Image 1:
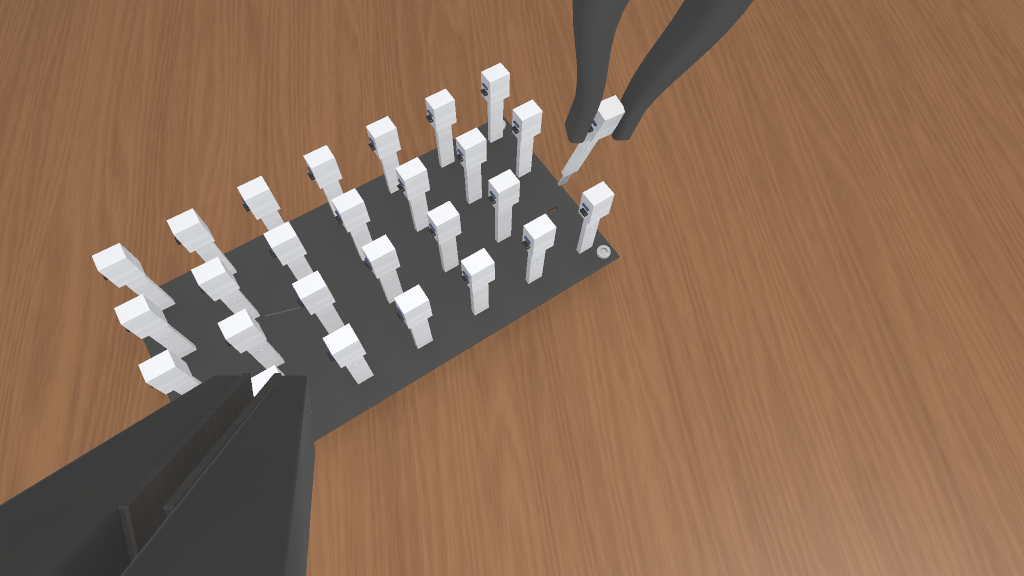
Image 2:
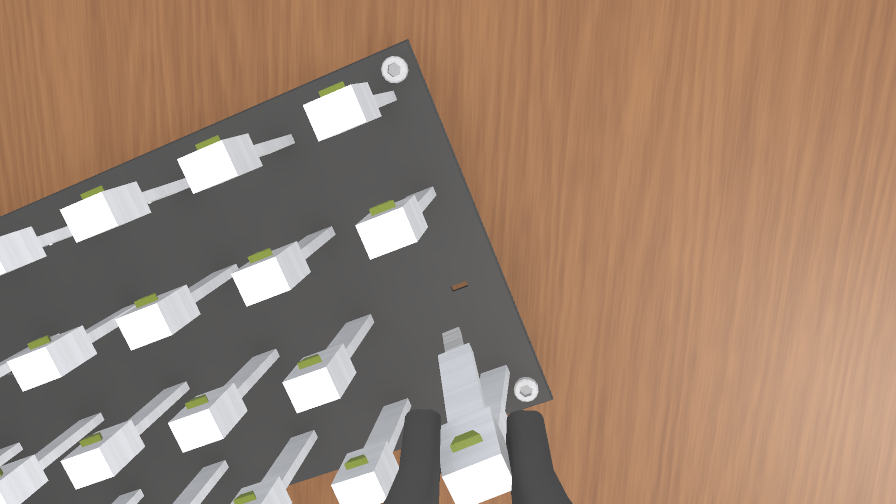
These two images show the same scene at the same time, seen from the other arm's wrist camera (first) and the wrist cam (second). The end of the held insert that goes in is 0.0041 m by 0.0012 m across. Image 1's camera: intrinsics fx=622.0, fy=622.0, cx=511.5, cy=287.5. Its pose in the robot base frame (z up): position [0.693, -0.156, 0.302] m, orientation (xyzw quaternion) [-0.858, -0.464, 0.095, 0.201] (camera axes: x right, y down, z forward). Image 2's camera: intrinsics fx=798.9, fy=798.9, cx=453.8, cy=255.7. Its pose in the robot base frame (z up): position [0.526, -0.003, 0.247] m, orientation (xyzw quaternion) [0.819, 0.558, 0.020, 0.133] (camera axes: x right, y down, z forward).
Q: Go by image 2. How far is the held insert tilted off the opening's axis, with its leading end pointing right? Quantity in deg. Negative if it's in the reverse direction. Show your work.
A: Leading end at (451, 332)
50 mm back along its center line: (476, 464)
If it were straight, that would be at (415, 431)
The difference has a component of 69.4 px right
At about 5.97 px/mm, that's 69.4 / 5.97 = 11.6 mm
Its tail end leans asin(11.6 / 50) = 13° that way, so its leading end points left
Answer: -13
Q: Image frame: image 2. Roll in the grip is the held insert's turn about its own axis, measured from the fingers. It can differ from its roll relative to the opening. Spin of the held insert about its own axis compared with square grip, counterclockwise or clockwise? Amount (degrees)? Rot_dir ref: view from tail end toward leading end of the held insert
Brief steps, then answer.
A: Across its leading end, its midline runs from (443, 335) to (459, 328)
Square in the fingers, that would run from (442, 332) to (460, 331)
So it's rolled about 23° counterclockwise
Answer: counterclockwise, 23°
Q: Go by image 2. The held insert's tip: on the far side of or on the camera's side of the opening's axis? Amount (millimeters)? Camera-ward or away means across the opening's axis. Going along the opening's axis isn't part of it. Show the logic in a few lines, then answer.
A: Image 2: leading end at (451, 332), opening at (459, 286)
Image 1: leading end at (561, 183), opening at (552, 209)
Let g be the gap along the axis, d the offset away from image 2's camera, and s the offset to the right in image 2
s ≈ 2.2 mm
In image 2 it looks 10.3 mm out along the axis: 0.3 g + 0.95 d - 0.02 s = 10.3
In image 1 it looks 11.7 mm out along the axis: 0.55 g - 0.84 d = 11.7
Solving: g = 25.6 mm, d = 2.8 mm
Answer: far side, 2.8 mm
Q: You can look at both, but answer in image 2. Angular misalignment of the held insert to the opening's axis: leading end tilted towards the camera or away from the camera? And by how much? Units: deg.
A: towards, 3°
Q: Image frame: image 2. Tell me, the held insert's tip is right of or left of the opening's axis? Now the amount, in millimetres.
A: right, 2.2 mm
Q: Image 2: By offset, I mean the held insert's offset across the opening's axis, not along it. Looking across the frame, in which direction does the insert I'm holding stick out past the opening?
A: To the right.
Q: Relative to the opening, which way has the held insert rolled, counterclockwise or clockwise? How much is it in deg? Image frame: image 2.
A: 0°
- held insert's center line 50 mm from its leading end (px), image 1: (605, 115)
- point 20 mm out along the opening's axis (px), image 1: (556, 185)
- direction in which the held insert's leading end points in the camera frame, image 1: [-0.25, 0.34, 0.91]
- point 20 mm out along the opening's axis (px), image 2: (449, 310)
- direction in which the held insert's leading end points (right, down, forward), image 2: [-0.09, -0.36, 0.93]
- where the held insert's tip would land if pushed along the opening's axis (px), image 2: (463, 299)
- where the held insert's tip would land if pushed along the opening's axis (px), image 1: (556, 215)
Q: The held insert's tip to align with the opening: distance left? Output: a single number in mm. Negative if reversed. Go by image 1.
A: 2.2
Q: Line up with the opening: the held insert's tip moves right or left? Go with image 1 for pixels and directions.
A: left
